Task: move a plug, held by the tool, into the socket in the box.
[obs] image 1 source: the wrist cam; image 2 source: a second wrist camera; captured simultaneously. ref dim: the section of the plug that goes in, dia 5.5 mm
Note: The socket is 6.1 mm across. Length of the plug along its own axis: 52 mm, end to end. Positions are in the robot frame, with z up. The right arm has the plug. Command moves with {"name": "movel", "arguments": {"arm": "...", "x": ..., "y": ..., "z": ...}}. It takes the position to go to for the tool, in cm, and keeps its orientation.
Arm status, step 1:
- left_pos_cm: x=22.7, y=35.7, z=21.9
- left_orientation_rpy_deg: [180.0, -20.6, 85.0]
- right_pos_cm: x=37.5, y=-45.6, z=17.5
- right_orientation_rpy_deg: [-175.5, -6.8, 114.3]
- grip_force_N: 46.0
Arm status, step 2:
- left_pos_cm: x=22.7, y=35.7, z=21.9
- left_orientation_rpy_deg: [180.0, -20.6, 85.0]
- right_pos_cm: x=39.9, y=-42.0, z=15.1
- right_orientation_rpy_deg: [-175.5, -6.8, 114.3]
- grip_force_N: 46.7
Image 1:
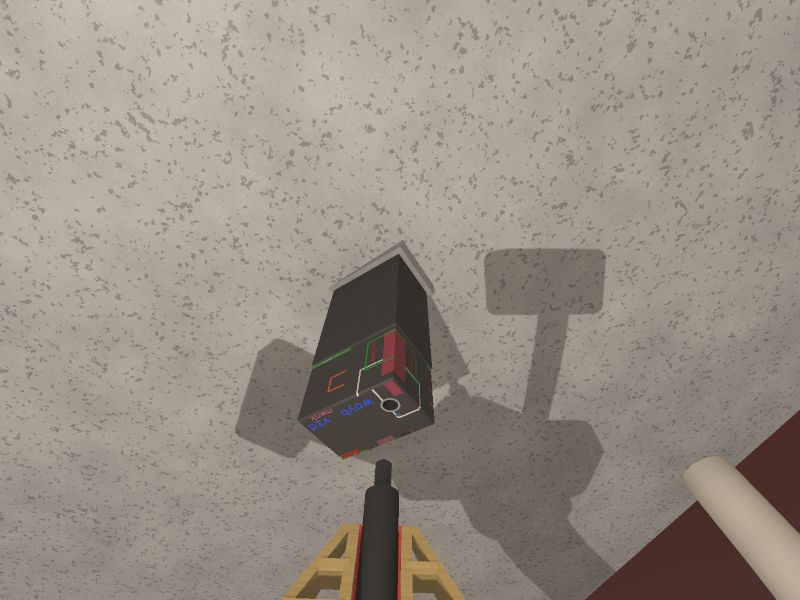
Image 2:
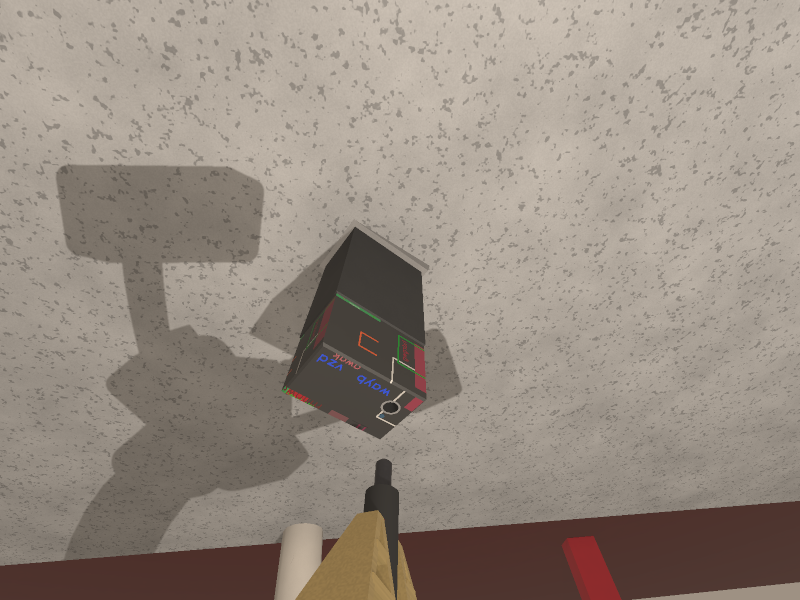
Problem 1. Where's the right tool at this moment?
x=39.9, y=-42.0, z=15.1
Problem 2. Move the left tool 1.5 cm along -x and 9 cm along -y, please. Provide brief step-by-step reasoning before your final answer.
Now at x=22.7, y=35.7, z=21.9
Move by x=-1.5, y=-9.0, z=0.0
x: 22.7 - 1.5 = 21.2
y: 35.7 - 9.0 = 26.7
z: 21.9 + 0.0 = 21.9
So: {"name": "movel", "arguments": {"arm": "left", "x": 21.2, "y": 26.7, "z": 21.9}}
